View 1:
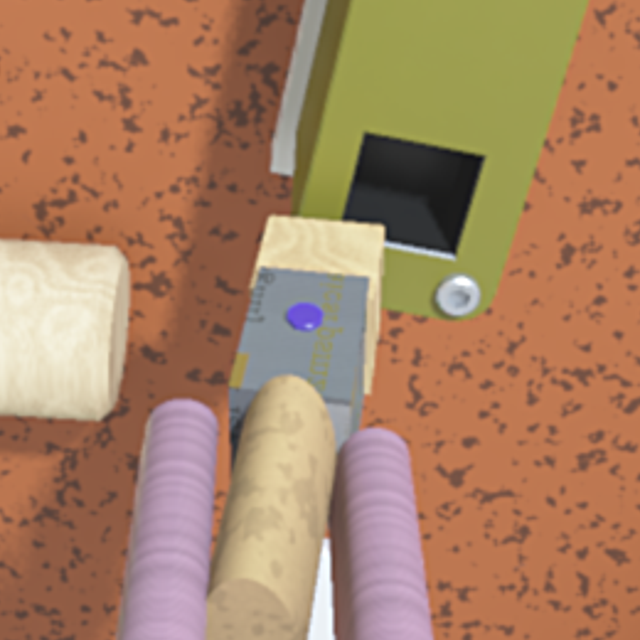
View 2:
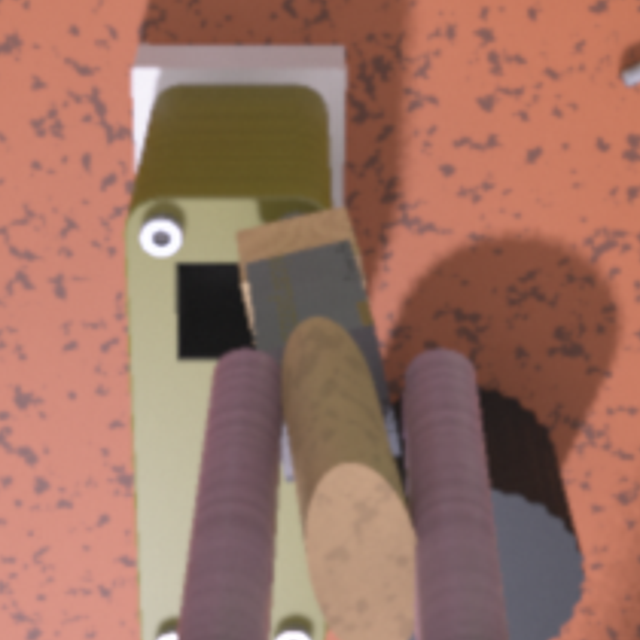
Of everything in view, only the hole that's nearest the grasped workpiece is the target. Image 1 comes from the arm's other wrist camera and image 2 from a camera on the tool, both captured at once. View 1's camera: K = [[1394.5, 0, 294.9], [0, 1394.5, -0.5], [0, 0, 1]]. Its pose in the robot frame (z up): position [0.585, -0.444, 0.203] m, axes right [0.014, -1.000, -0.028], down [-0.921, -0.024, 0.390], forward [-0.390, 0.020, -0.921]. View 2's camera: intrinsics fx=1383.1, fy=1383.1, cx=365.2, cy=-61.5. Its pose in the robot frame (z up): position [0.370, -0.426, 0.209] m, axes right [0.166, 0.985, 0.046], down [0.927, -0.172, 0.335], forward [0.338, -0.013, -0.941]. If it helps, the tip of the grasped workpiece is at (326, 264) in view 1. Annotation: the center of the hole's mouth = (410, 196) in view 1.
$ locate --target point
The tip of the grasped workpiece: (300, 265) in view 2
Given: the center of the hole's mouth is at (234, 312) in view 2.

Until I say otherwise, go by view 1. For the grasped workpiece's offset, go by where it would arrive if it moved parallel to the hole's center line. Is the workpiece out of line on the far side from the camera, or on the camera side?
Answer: On the far side from the camera, 7.8 mm.

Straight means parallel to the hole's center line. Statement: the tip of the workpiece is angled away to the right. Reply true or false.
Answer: true

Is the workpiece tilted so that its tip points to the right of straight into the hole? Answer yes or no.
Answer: yes

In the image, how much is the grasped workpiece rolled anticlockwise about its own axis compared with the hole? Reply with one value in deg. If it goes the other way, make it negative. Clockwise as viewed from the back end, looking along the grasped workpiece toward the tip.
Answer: 11

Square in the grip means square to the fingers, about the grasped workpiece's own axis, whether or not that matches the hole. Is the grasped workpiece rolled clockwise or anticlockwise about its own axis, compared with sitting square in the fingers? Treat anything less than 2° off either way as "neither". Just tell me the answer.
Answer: anticlockwise

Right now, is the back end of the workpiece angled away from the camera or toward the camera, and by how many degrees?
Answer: Away from the camera, 4 degrees

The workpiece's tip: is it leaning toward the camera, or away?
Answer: toward
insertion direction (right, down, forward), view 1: [0.03, -0.39, 0.92]
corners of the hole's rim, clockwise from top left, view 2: (177, 264), (290, 263), (290, 358), (179, 359)
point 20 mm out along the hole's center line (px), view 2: (228, 401)
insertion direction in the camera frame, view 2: [-0.05, -0.33, 0.94]
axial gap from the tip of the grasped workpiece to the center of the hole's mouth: 4.2 mm
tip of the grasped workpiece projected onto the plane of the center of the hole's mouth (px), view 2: (300, 249)
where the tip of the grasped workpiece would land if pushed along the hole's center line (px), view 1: (326, 247)

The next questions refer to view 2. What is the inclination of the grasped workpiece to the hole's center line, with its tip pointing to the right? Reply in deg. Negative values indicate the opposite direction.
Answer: -5

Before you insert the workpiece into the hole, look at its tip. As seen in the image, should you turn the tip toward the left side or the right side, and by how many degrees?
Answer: The right side, 5 degrees

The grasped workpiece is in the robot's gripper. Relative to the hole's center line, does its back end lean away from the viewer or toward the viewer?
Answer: toward

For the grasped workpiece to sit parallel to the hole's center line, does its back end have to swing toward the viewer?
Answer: no
